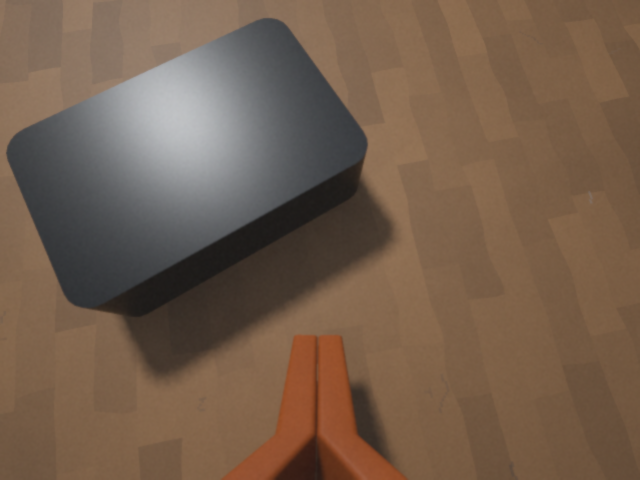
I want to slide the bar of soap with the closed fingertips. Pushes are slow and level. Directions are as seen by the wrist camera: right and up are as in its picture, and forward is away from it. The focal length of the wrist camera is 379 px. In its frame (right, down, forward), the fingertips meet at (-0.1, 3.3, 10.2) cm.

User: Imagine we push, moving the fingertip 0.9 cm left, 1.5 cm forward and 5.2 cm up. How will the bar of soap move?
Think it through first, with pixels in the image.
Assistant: The push goes from (317, 363) to (289, 179).
In the image, it goes mostly up.
The center of mass is at (202, 167). Projected to the push's height, it's at (204, 171).
The push's line passes right of the center of mass.
Pushing up, right of the center of mass, turns it counterclockwise.
Answer: It slides, and turns counterclockwise by about 20° (seen from above).

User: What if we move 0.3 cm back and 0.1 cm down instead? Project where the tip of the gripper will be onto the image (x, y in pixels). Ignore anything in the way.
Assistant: (317, 370)

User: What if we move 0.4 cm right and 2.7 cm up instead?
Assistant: (333, 264)
